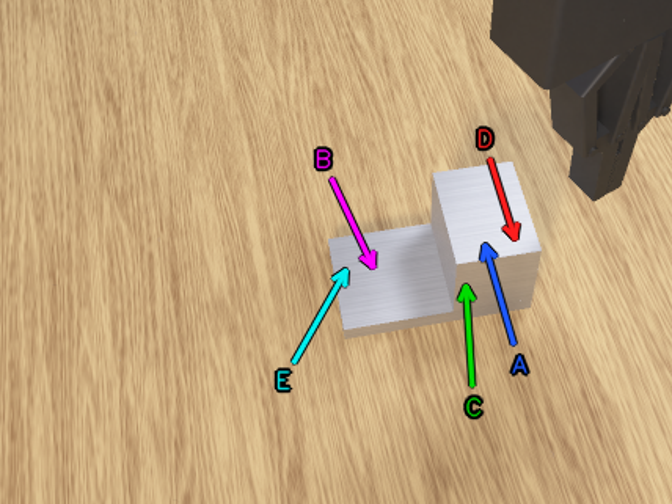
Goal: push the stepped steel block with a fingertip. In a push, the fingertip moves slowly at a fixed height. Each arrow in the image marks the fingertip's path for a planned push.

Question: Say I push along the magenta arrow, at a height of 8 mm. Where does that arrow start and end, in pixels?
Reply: From [332, 179] to [372, 266]

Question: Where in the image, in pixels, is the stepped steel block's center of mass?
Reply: [463, 249]

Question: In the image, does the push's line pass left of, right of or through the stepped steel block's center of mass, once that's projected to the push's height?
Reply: Left of it

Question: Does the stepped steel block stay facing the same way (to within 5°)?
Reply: No
